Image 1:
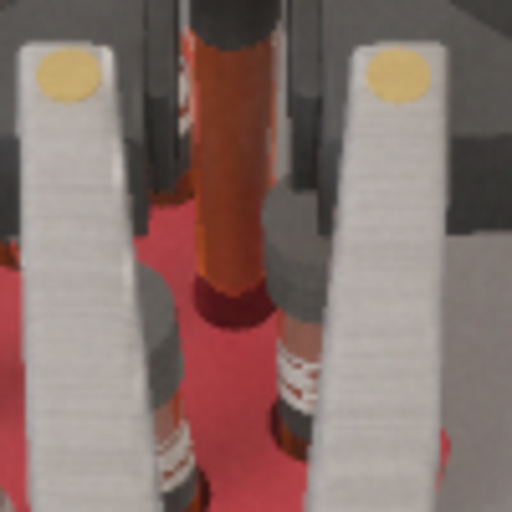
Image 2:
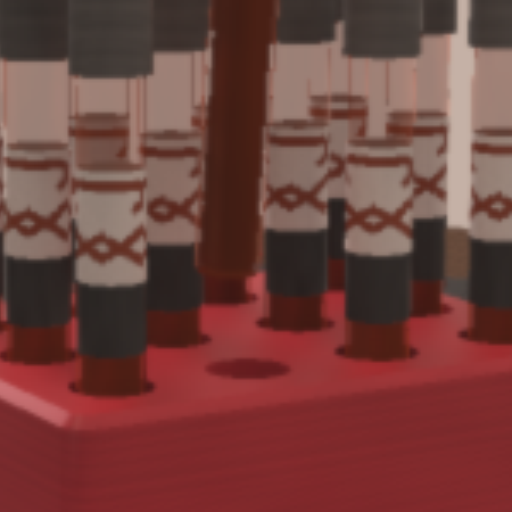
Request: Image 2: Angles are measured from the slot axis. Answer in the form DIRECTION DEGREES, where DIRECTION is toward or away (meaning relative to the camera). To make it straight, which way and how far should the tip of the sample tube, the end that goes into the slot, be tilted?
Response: toward 2.0

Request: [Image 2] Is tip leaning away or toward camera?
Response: away

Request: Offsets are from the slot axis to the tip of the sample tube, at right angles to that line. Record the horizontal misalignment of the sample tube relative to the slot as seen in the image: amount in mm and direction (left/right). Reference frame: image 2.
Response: 2.8 mm left

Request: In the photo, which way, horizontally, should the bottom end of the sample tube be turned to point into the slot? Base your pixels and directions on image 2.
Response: Right

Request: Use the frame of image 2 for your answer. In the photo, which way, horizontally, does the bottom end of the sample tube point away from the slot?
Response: Left

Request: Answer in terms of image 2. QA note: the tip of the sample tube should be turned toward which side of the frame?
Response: Right
